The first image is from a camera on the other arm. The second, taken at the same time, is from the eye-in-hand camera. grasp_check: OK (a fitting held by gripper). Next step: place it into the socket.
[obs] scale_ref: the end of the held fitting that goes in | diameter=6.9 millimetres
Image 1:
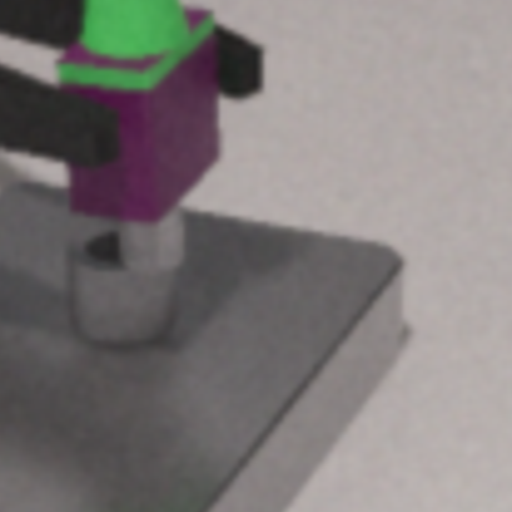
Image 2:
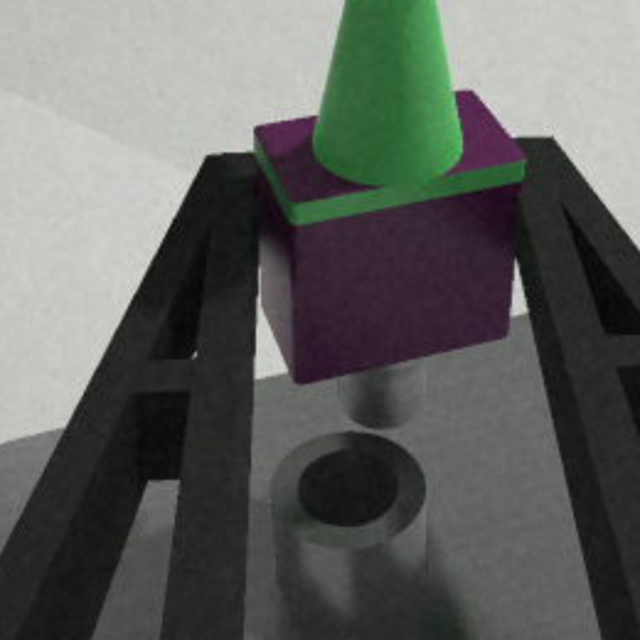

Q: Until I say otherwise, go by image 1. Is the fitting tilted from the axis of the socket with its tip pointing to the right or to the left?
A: right
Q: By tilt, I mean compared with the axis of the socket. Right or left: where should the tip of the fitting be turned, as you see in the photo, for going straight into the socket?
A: left
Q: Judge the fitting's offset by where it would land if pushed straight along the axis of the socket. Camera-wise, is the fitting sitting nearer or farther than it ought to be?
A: nearer
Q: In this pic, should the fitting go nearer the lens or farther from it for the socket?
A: Farther
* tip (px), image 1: [152, 258]
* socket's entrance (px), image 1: [120, 247]
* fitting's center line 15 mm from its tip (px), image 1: [142, 128]
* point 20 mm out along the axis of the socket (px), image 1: [115, 75]
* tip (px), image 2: [381, 400]
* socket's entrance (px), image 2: [347, 487]
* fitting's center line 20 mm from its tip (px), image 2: [385, 201]
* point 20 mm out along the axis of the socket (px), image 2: [338, 281]
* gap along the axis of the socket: 2.1 mm
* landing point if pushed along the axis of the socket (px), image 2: [381, 418]
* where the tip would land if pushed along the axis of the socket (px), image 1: [152, 275]
